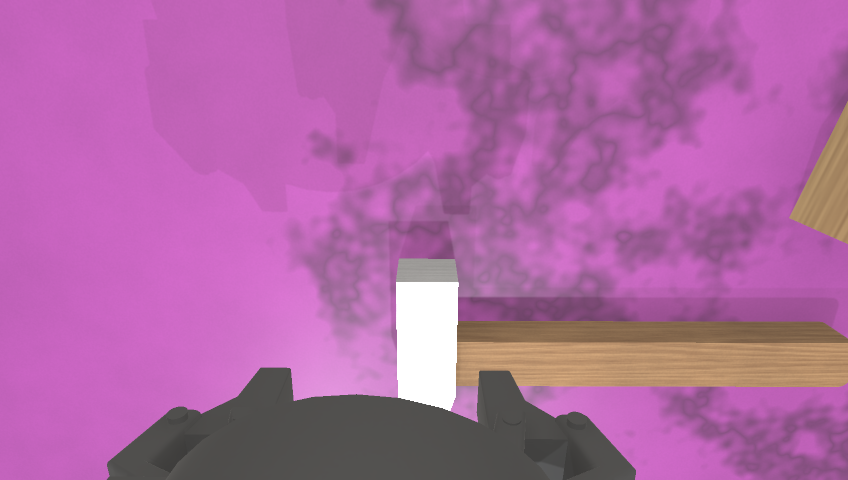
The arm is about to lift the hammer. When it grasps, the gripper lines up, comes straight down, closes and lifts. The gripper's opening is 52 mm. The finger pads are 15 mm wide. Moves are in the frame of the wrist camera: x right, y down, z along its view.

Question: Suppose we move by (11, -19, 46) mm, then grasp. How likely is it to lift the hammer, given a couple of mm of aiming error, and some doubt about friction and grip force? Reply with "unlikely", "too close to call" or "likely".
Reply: likely

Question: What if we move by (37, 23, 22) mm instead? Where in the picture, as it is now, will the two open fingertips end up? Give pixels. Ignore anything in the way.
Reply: (424, 441) and (584, 443)

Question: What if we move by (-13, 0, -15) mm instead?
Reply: (224, 408) and (431, 411)
